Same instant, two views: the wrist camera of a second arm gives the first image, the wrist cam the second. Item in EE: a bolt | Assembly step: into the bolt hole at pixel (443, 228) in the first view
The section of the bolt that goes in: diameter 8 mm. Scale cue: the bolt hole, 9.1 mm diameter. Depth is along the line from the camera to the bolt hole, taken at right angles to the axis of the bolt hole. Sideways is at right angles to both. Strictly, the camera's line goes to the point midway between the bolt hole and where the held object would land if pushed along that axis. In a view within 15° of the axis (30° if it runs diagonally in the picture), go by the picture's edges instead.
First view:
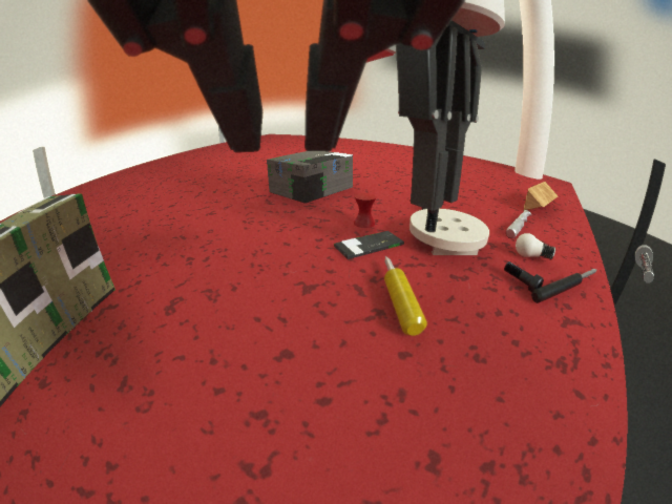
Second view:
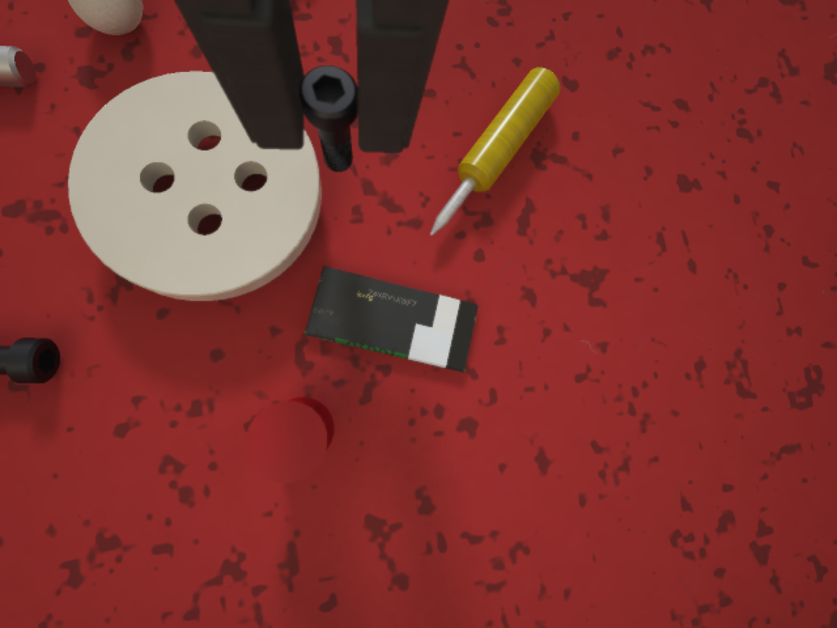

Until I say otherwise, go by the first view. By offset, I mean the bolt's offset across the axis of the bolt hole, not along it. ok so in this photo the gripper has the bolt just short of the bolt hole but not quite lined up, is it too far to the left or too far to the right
too far to the left

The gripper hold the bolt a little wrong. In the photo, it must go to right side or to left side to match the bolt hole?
Right side

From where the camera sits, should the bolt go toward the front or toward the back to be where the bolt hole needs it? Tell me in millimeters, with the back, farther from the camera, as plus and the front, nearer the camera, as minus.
+23 mm

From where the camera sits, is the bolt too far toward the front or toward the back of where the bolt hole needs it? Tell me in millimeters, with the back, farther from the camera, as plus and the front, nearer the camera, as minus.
-23 mm
